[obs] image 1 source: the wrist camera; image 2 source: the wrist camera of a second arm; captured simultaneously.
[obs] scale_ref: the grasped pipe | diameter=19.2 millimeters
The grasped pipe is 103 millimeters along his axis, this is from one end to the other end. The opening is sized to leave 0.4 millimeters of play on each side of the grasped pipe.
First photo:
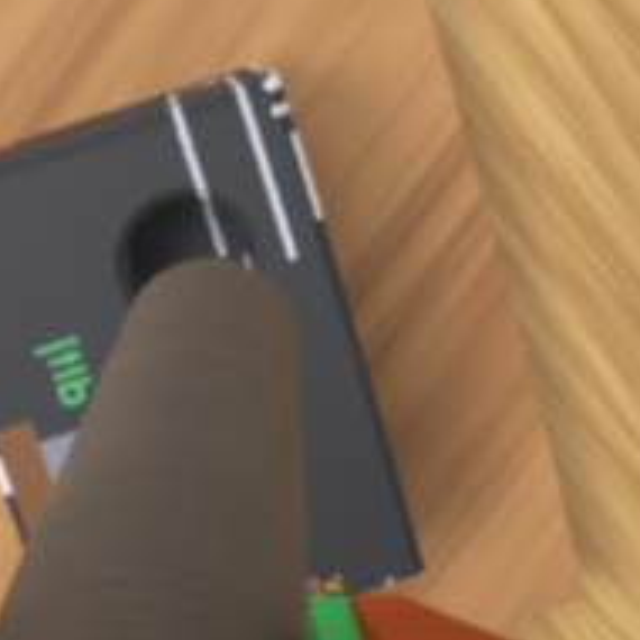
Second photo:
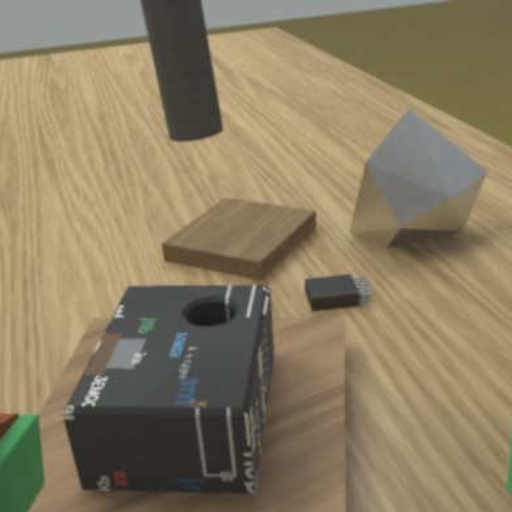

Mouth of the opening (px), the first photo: [190, 261]
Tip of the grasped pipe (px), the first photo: [211, 344]
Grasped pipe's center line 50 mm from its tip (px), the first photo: [182, 495]
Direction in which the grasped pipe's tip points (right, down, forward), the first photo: [0.11, -0.25, 0.96]
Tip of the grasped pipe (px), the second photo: [196, 133]
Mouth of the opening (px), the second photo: [210, 311]
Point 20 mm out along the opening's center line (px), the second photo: [205, 265]
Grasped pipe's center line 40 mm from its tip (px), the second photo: [172, 11]
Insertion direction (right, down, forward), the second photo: [0.06, 0.86, 0.52]
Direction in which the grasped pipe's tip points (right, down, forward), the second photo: [0.15, 0.87, 0.48]
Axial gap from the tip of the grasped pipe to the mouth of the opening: 7.00 cm
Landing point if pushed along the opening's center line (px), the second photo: [215, 305]
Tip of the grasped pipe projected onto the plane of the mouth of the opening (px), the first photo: [189, 235]

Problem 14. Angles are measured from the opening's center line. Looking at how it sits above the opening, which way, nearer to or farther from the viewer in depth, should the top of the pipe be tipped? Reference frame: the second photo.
Toward the viewer

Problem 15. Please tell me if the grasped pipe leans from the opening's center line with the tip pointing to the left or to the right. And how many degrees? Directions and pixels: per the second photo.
Right, 5°

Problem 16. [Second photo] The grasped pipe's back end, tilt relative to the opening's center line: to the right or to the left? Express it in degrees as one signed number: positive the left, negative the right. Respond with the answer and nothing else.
5

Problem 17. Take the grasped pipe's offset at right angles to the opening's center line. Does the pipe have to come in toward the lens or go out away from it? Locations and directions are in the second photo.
in

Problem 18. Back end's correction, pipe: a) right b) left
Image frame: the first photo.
a

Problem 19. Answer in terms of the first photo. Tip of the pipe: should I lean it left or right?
Left.
